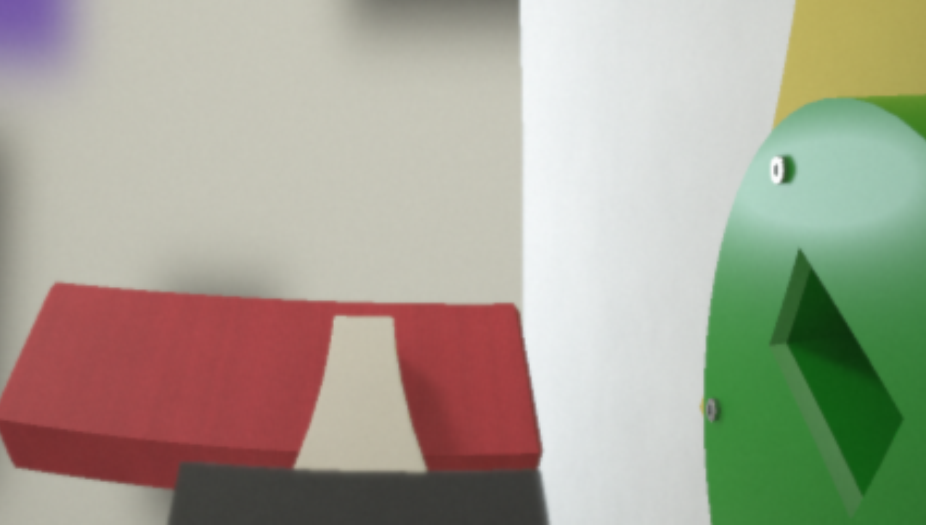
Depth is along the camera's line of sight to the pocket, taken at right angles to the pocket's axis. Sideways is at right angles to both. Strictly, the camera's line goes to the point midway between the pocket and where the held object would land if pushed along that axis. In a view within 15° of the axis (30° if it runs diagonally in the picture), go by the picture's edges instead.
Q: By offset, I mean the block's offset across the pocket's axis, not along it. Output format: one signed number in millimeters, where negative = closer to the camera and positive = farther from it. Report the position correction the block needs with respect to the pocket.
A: -4.9
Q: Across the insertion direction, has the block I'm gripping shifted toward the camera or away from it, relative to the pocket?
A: It has shifted away from the camera.
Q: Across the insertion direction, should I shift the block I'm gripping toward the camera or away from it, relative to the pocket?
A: I should shift it toward the camera.
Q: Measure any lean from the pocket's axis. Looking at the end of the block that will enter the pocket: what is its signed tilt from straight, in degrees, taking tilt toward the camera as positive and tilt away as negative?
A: -1.7°
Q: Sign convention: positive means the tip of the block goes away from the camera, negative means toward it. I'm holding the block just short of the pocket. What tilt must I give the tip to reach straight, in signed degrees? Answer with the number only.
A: -1.7
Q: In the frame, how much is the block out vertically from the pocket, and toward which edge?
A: 0.9 mm, toward the top edge
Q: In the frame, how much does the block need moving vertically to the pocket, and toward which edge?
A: 0.9 mm, toward the bottom edge
